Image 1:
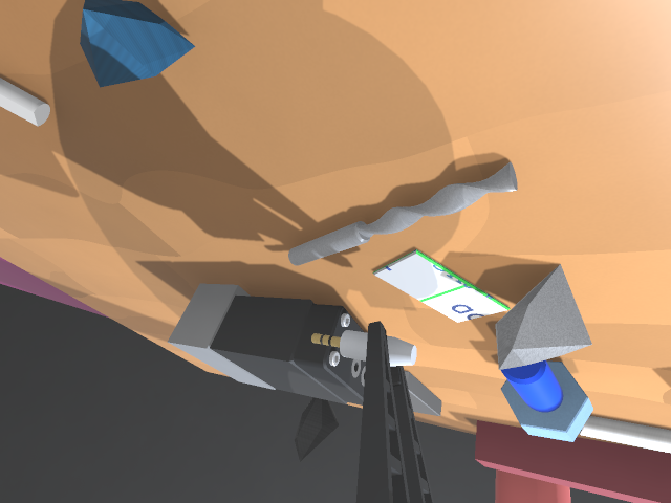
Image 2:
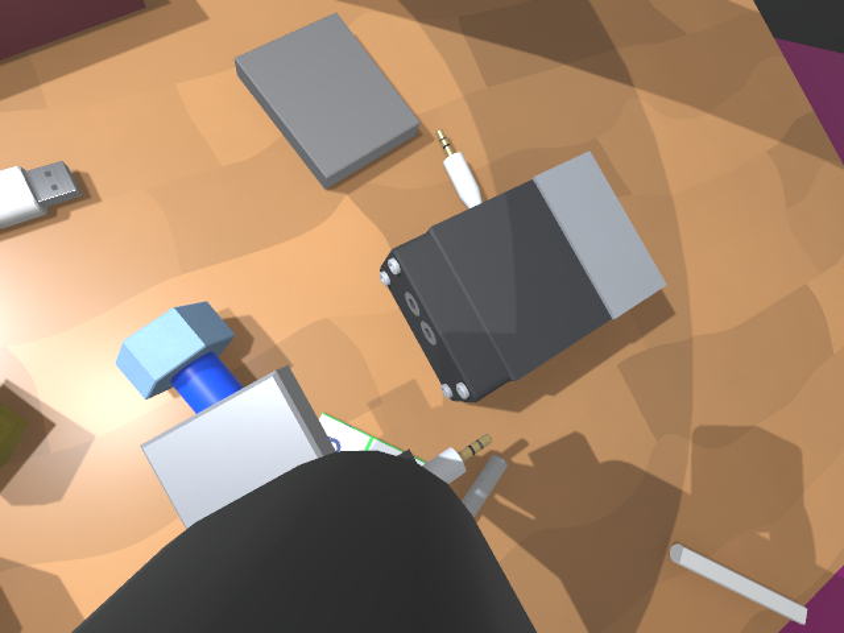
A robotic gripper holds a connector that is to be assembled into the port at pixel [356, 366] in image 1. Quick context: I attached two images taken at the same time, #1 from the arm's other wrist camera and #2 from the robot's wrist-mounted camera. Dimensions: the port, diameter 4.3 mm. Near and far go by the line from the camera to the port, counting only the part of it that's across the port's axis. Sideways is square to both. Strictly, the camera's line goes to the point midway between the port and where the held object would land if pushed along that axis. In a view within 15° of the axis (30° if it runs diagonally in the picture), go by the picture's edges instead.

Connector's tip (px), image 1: [313, 337]
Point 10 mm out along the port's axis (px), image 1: [376, 370]
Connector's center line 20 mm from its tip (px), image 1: [361, 346]
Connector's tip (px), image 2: [489, 437]
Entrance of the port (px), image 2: [428, 333]
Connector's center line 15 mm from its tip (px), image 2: [454, 461]
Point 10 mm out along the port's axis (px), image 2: [404, 346]
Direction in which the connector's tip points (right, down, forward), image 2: [0.83, -0.43, 0.36]
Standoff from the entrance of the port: 0.2 mm
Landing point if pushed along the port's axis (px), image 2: [490, 437]
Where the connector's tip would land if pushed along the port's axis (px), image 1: [312, 337]
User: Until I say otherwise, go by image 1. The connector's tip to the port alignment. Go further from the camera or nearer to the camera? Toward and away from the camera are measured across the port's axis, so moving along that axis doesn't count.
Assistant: Further
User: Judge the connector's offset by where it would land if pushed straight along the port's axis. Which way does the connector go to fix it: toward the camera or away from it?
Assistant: Away from the camera, 41.0 mm.
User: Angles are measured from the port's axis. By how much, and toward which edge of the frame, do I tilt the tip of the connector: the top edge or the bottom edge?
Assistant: 2.3° toward the bottom edge
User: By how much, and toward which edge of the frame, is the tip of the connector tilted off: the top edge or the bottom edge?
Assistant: 2.3° toward the top edge
